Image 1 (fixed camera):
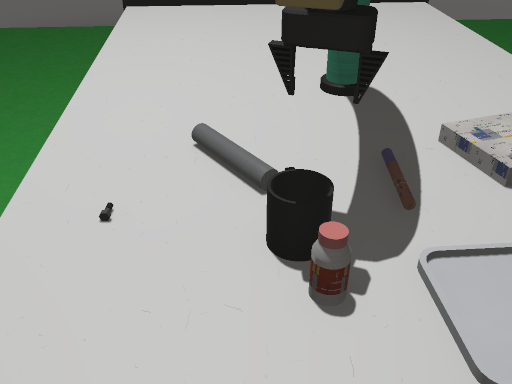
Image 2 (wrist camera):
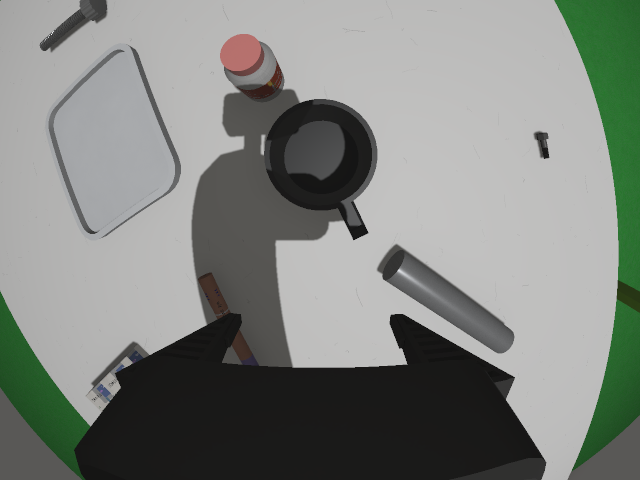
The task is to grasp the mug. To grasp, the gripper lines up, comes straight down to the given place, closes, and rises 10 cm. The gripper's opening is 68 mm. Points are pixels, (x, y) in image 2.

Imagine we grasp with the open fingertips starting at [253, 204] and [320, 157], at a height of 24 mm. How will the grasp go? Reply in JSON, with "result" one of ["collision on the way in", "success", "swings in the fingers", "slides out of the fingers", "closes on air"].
{"result": "success"}
